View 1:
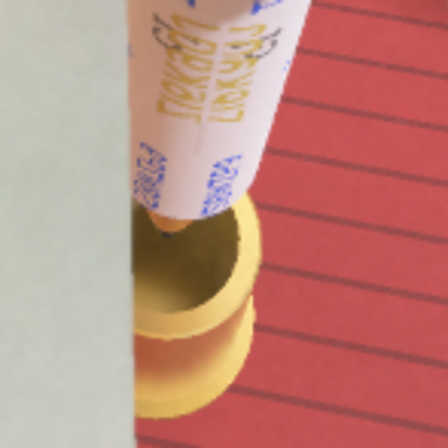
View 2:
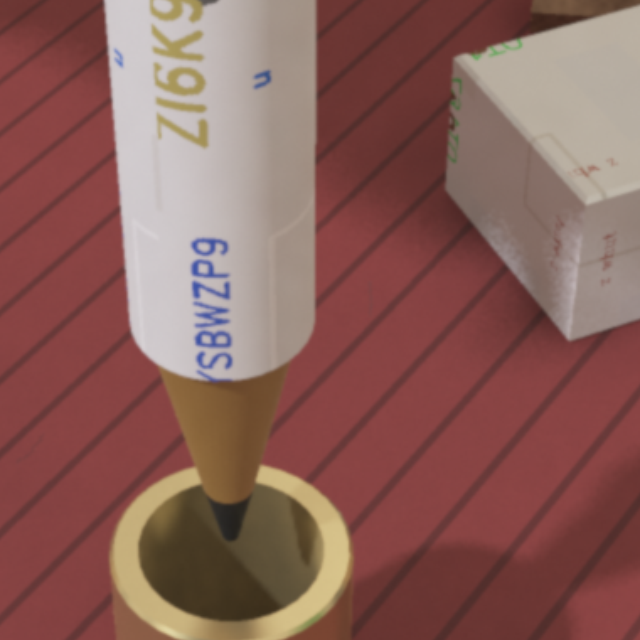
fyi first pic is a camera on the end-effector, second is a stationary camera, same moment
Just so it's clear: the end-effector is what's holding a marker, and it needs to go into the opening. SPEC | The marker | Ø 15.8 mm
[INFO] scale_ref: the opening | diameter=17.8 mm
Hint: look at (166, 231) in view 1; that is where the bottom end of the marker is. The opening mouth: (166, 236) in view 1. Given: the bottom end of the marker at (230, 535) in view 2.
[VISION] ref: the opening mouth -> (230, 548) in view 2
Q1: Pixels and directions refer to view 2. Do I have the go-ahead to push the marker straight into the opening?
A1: Yes. It's lined up and straight, so push it straight in.
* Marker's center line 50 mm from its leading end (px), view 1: (201, 57)
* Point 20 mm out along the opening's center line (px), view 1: (175, 177)
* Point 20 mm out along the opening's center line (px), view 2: (226, 398)
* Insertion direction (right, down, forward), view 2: [0.06, 0.76, 0.65]
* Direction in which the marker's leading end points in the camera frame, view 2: [0.07, 0.75, 0.66]
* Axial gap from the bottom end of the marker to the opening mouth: 2 mm
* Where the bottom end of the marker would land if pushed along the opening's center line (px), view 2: (231, 547)
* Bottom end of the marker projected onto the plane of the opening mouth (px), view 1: (165, 236)
